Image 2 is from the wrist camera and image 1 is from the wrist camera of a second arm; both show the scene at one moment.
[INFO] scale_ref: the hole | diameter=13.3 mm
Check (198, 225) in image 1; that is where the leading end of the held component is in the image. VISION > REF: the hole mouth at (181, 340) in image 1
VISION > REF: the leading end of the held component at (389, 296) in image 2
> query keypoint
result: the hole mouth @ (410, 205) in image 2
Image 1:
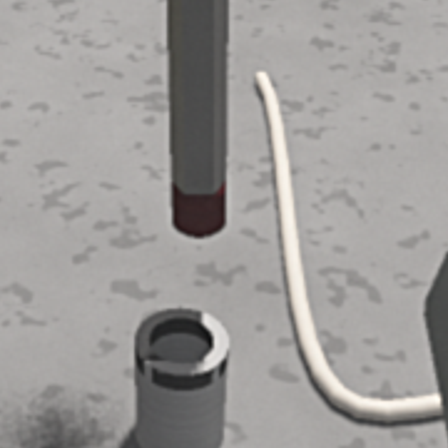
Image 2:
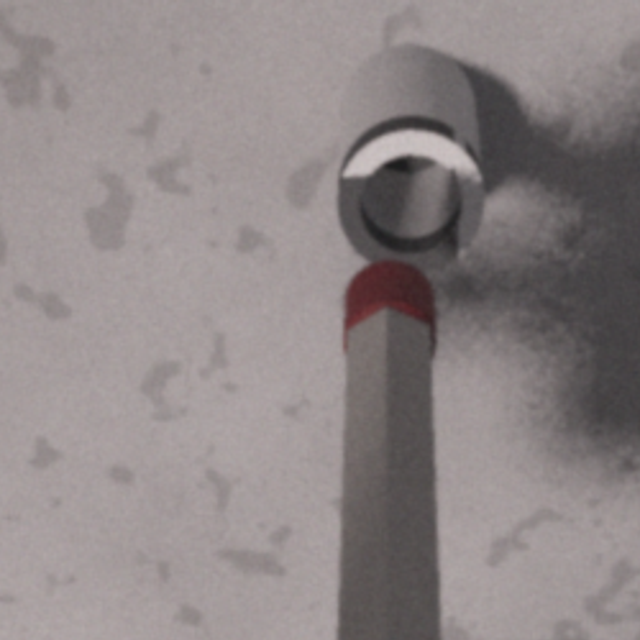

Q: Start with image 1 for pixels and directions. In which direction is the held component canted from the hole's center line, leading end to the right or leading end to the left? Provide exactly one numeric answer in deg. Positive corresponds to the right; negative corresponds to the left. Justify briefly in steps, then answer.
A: Leading end at (198, 225)
30 mm back along its center line: (198, 87)
If it were straight, that would be at (202, 87)
The difference has a component of 4.8 px to the left
At about 5.77 px/mm, that's 4.8 / 5.77 = 0.8 mm
Its tail end leans asin(0.8 / 30) = 2° that way, so its leading end points to the right
Final answer: +2
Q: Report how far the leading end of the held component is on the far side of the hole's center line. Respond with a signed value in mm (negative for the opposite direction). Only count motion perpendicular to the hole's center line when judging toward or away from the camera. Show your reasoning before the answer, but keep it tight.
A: Image 1: leading end at (198, 225), hole at (181, 340)
Image 2: leading end at (389, 296), hole at (410, 205)
Let g be the gap along the axis, d the offset away from image 1's camera, and s the offset to the right in image 1
s ≈ 2.8 mm
In image 1 it looks 21.4 mm out along the axis: 0.72 g + 0.69 d - 0.01 s = 21.4
In image 2 it looks -2.7 mm across the axis (right is positive): -1.0 d + 0.01 s = -2.7
Solving: g = 27.1 mm, d = 2.7 mm
Final answer: +2.7
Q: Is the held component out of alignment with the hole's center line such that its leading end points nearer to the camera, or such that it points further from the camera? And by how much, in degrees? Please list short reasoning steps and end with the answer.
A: Leading end at (198, 225)
30 mm back along its center line: (198, 87)
If it were straight, that would be at (202, 87)
The difference has a component of 0.3 px further from the camera
At about 2.84 px/mm, that's 0.3 / 2.84 = 0.1 mm
Its tail end leans asin(0.1 / 30) = 0° that way
Final answer: 0°
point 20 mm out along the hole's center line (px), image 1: (182, 262)
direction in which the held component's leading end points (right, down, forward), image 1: [0.07, 0.86, 0.51]
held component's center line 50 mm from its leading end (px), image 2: (390, 601)
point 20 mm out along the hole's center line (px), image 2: (413, 286)
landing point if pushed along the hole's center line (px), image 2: (388, 184)
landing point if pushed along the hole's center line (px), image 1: (195, 331)
